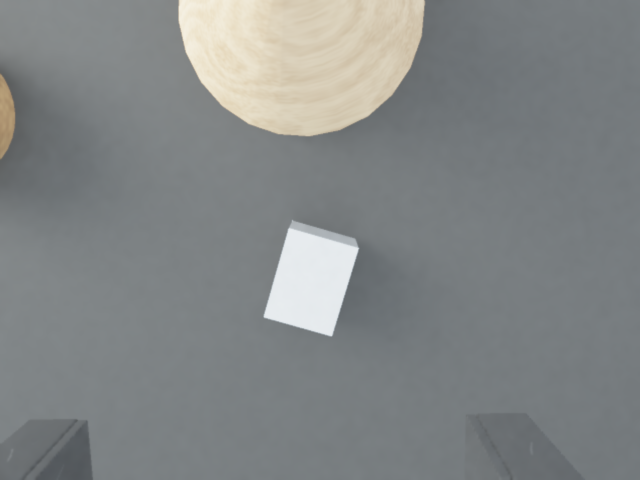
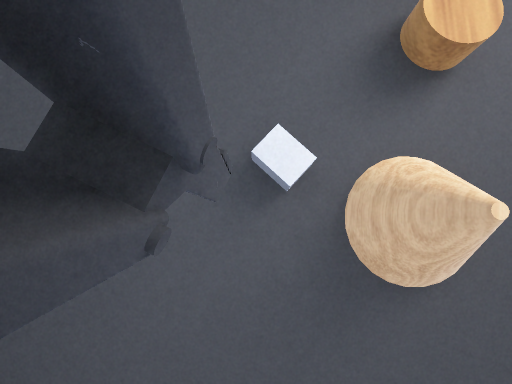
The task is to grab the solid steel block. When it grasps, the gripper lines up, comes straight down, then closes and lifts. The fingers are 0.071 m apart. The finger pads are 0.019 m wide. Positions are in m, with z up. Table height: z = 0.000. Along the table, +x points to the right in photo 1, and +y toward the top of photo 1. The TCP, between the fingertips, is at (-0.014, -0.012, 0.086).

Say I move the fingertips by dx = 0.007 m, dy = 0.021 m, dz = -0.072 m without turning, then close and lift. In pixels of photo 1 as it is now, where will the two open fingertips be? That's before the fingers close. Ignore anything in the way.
(203, 275) and (431, 271)

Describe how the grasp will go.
It's held firmly, and lifts cleanly.
